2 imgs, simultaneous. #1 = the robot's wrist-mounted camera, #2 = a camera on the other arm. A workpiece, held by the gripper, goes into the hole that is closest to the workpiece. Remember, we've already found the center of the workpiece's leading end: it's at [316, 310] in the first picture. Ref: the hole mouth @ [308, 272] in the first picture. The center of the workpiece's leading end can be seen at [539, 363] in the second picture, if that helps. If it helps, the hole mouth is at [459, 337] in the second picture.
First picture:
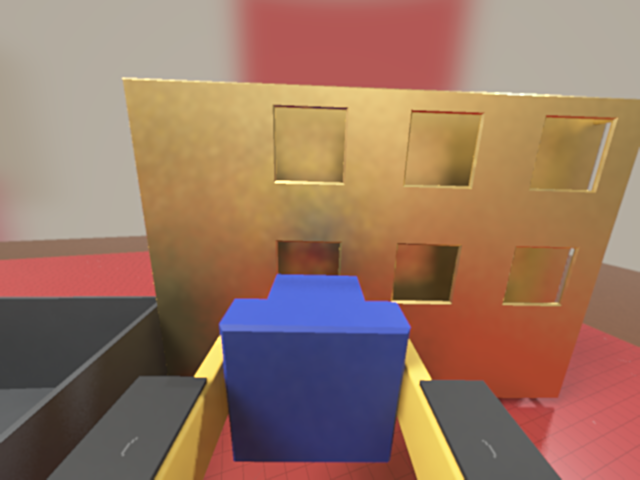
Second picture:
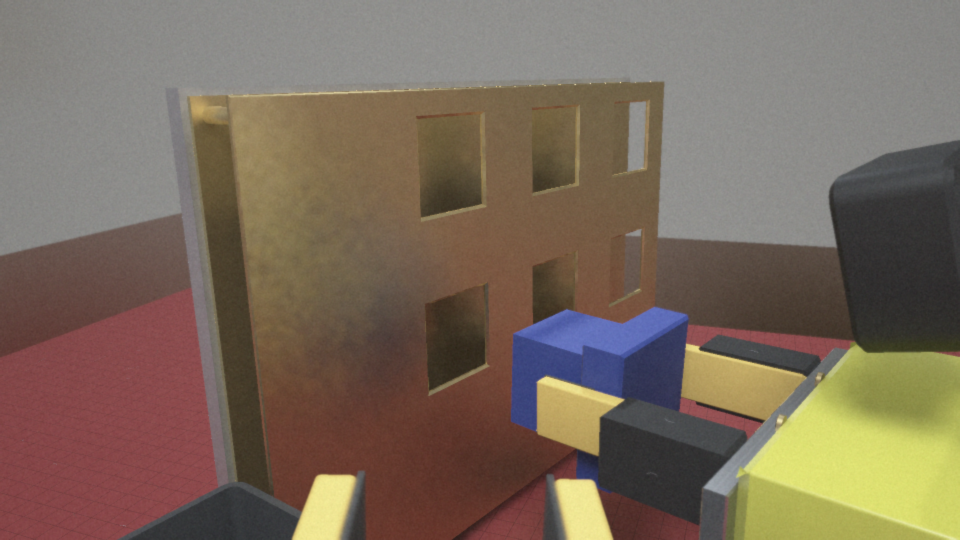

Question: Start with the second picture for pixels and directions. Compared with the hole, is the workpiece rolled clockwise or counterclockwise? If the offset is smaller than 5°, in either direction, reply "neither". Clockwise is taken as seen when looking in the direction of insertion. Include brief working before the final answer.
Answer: Across its leading end, its midline runs from [538, 405] to [541, 321]
Matched to the hole, that would run from [538, 405] to [541, 321]
So it's rolled about 0°
So: neither
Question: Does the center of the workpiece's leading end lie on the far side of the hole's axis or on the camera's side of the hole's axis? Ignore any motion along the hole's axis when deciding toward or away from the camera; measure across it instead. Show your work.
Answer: The second picture: leading end at [539, 363], hole at [459, 337]
The first picture: leading end at [316, 310], hole at [308, 272]
Let g be the gap along the axis, d the offset away from the second picture's camera, and s the offset downward in the second picture
s ≈ 1.5 mm
In the second picture it looks 29.8 mm out along the axis: 0.78 g + 0.63 d = 29.8
In the first picture it looks 5.1 mm across the axis (right is positive): 0.93 d - 0.36 s = 5.1
Solving: g = 33.3 mm, d = 6.1 mm
So: Far side
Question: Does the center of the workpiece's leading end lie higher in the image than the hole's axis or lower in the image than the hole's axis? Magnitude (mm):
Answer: Lower, 1.5 mm
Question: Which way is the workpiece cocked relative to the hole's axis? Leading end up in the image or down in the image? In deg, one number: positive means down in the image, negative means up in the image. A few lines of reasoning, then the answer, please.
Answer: Leading end at [539, 363]
30 mm back along its center line: [614, 388]
If it were straight, that would be at [614, 385]
The difference has a component of 3.1 px down in the image
At about 3.08 px/mm, that's 3.1 / 3.08 = 1.0 mm
Its tail end leans asin(1.0 / 30) = 2° that way, so its leading end points up in the image
So: -2
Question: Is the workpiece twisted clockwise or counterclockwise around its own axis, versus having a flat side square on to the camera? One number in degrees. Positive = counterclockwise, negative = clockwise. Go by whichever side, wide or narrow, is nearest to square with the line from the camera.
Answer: 28
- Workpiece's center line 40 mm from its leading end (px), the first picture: [314, 391]
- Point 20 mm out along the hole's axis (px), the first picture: [306, 287]
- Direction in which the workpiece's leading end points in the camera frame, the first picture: [-0.02, -0.29, 0.96]
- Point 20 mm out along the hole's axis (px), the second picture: [501, 348]
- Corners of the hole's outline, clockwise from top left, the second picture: [426, 305], [486, 284], [488, 364], [430, 392]
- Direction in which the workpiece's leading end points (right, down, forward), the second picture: [-0.77, -0.19, 0.61]
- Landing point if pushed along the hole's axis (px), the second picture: [467, 343]
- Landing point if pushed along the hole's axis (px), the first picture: [316, 279]
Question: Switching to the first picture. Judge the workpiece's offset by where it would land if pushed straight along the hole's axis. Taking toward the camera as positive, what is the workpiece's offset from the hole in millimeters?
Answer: -3.8 mm
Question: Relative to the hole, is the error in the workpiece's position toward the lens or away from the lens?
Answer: Away from the lens
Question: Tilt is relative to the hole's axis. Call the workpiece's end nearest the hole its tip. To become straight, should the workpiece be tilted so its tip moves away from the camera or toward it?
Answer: It should be tilted so its tip moves away from the camera.
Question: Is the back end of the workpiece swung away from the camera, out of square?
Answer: Yes
